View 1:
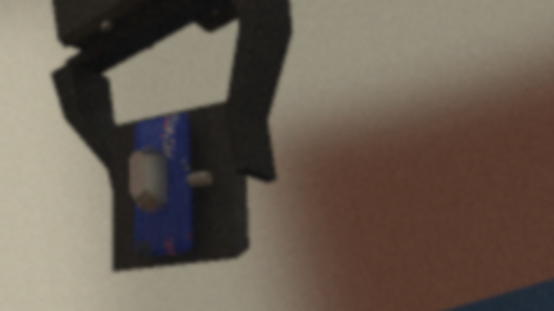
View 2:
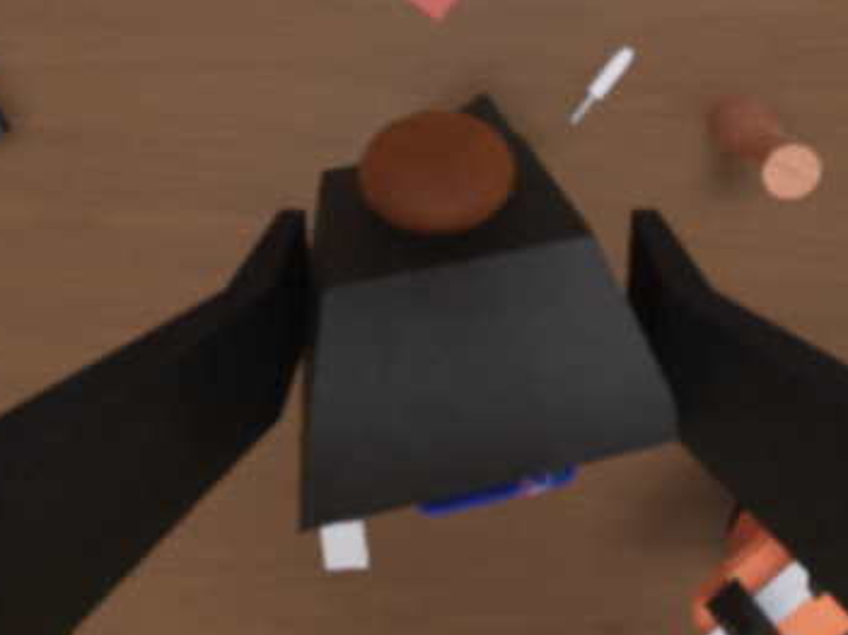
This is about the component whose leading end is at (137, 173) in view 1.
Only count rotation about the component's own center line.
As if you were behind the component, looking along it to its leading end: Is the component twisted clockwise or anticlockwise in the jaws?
Anticlockwise
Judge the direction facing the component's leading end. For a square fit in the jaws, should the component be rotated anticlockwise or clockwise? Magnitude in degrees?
11 deg anticlockwise
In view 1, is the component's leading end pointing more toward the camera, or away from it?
Toward
